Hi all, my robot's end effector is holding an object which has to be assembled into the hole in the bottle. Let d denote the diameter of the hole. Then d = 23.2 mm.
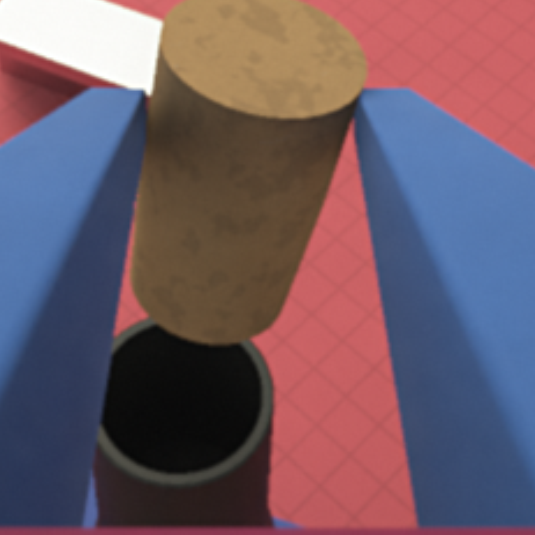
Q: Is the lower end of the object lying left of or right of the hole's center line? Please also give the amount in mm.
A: right, 4.0 mm
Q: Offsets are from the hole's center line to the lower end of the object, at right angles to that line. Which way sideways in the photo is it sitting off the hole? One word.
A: right
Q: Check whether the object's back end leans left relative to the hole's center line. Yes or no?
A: no
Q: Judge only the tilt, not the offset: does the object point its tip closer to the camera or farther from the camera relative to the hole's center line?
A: closer
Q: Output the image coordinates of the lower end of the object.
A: [208, 283]
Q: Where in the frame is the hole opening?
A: [179, 394]
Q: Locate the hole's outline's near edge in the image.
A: [180, 474]
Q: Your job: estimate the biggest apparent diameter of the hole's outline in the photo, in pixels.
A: 167 px
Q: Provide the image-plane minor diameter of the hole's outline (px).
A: 154 px
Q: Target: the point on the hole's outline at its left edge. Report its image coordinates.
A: [96, 396]
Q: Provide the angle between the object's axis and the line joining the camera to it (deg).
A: 45.9 degrees
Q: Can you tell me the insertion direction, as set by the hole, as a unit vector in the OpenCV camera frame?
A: [-0.02, 0.72, 0.70]
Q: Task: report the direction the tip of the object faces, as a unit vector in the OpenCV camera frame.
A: [-0.19, 0.84, 0.50]
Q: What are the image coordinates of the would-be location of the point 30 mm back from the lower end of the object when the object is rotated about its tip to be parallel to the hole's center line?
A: [207, 137]
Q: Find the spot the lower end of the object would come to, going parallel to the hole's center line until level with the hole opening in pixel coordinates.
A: [208, 391]
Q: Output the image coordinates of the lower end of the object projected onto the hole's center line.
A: [176, 285]
